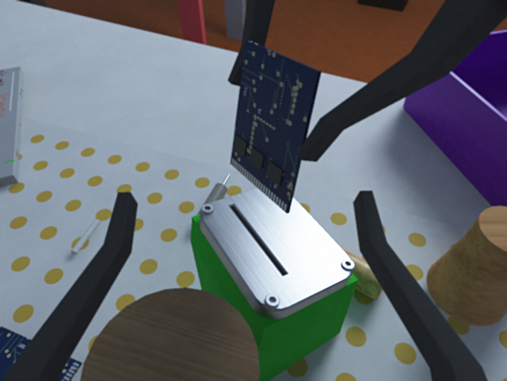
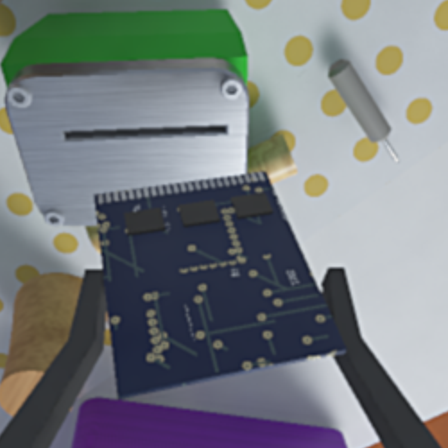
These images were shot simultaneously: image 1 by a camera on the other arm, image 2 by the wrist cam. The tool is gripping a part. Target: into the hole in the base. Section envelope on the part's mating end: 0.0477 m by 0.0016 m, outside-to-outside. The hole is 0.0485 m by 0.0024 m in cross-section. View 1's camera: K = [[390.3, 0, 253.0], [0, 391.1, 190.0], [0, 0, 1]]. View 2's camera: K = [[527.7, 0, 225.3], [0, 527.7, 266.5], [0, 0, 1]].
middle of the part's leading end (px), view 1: (257, 186)
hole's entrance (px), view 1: (256, 237)
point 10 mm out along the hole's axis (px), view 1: (259, 222)
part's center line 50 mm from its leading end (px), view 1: (275, 79)
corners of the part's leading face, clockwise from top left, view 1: (230, 164), (233, 163), (288, 212), (285, 213)
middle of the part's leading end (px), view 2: (182, 184)
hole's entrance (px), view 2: (145, 133)
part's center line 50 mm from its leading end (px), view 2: (224, 333)
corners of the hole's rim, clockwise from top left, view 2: (63, 132), (226, 126), (226, 133), (64, 139)
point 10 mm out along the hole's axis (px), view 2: (144, 150)
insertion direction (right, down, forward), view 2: [-0.08, -0.70, 0.71]
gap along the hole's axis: 23 mm
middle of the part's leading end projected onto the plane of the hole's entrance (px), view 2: (180, 139)
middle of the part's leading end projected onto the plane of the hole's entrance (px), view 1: (250, 221)
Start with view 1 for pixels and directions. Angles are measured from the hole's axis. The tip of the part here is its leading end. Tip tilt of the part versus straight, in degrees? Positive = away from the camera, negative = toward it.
-10°
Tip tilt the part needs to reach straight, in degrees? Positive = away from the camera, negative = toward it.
+10°
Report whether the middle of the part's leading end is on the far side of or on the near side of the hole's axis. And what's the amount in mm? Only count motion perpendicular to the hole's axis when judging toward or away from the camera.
far side, 10 mm
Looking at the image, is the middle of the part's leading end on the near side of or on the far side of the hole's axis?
far side
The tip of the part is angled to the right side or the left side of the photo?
It is angled to the right side.
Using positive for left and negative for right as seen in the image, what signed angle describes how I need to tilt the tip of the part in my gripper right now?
2°
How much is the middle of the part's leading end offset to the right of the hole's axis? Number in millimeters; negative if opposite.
-5
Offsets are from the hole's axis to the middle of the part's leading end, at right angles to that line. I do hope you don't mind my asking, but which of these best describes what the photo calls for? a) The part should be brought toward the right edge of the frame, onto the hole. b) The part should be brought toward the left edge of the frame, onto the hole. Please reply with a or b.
a
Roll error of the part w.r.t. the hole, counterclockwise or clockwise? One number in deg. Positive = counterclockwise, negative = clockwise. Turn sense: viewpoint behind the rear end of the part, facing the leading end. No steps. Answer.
0
